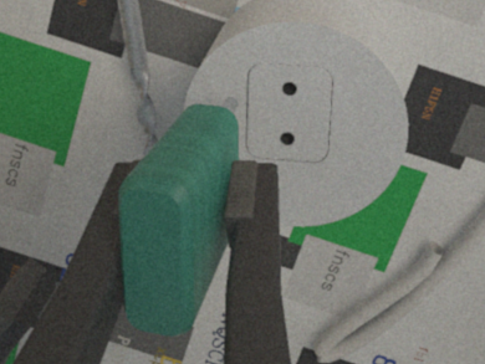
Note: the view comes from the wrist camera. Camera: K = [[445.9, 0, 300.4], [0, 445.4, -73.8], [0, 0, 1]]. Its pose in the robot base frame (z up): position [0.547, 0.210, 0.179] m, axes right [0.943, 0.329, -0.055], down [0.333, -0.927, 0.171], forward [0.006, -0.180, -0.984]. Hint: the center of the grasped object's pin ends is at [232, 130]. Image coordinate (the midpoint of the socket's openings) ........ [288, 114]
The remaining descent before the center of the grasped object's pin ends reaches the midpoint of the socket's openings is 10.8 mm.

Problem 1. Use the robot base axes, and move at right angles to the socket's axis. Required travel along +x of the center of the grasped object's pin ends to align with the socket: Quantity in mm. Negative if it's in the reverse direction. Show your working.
Move right ≈ 17.1 mm, along [0.99, 0.11, 0.00]
Move to the far side ≈ -3.3 mm, along [0.11, -0.99, 0.00]
x: 17.1 × 0.99 + -3.3 × 0.11 = 16.6 mm
=> 16.6

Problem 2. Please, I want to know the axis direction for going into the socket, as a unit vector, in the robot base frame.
[0.00, 0.00, -1.00]

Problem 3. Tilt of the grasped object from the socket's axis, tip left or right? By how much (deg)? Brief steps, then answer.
Tip at [232, 130]
50 mm back along its center line: [154, 259]
If it were straight, that would be at [184, 274]
The difference has a component of 32.5 px left
At about 4.66 px/mm, that's 32.5 / 4.66 = 7.0 mm
Its back end leans asin(7.0 / 50) = 8° that way, so its tip points right
=> Right, 8°

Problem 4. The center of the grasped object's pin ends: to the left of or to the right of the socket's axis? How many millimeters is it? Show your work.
Tip at [232, 130], socket at [288, 114]
Gap along the axis ≈ 10.8 mm
Pushed straight in, it lands at [238, 110]
Its miss has a component of 49.1 px left
Scale that way ≈ 2.88 px/mm
Offset = 49.1 / 2.88 = 17.0 mm
=> Left, 17.0 mm

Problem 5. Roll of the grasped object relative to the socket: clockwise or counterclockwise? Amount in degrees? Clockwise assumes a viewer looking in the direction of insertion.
Counterclockwise, 3°

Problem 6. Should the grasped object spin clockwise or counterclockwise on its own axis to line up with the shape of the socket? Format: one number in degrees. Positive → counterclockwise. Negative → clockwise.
-3

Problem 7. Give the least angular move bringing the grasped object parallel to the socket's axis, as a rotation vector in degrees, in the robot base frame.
[1, 8, 0]

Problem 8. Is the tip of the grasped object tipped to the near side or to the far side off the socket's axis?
Far side

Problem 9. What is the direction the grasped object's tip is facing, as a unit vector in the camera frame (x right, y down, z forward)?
[0.18, -0.11, 0.98]

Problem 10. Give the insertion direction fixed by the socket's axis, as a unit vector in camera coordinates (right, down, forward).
[0.05, -0.17, 0.98]

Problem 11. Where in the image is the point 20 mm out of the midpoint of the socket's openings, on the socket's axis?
[283, 152]

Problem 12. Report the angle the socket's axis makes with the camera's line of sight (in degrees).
33°

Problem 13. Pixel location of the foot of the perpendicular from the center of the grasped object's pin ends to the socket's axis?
[285, 133]
